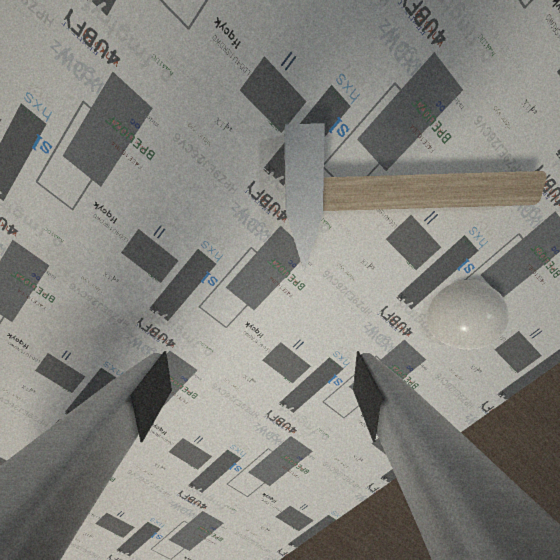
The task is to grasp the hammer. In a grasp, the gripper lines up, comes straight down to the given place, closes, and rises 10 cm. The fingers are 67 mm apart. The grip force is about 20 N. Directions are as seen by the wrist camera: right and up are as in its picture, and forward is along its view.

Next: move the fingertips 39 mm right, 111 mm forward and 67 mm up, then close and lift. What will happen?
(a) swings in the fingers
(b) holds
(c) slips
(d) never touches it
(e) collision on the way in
d

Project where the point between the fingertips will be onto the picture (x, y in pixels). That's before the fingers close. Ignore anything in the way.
(321, 236)

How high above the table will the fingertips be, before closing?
34 mm

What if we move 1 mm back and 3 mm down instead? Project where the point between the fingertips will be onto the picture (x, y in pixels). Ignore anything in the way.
(261, 381)

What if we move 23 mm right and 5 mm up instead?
(324, 356)
